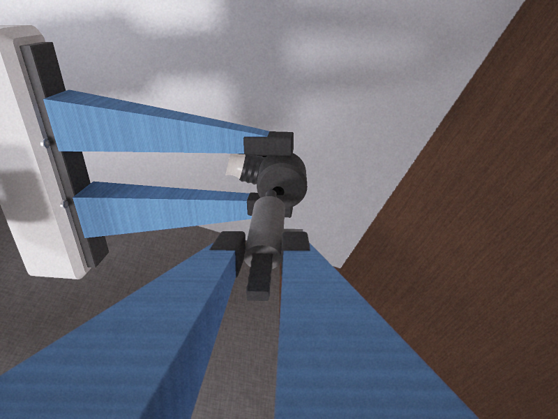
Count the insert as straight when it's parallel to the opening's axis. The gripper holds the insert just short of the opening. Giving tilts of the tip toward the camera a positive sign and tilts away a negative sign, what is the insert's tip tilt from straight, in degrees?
+2°
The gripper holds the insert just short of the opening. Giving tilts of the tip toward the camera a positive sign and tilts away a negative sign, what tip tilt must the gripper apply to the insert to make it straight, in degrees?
-2°
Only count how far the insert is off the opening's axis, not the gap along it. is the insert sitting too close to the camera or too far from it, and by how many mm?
too far from the camera, 1 mm
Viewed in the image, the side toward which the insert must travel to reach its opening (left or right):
Right
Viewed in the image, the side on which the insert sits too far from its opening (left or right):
Left
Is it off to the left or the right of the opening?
left
